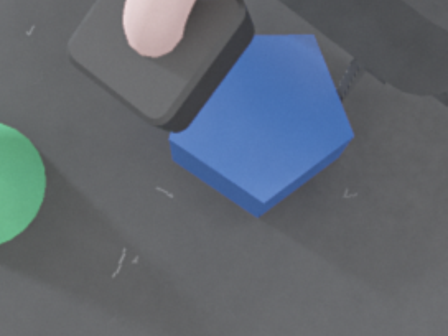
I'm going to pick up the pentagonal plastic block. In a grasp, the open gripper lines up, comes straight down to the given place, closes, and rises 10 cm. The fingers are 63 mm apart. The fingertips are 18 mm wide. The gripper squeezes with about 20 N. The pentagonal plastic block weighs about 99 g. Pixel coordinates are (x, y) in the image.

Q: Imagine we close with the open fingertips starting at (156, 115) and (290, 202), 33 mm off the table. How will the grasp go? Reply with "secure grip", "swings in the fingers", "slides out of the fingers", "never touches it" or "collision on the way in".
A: never touches it
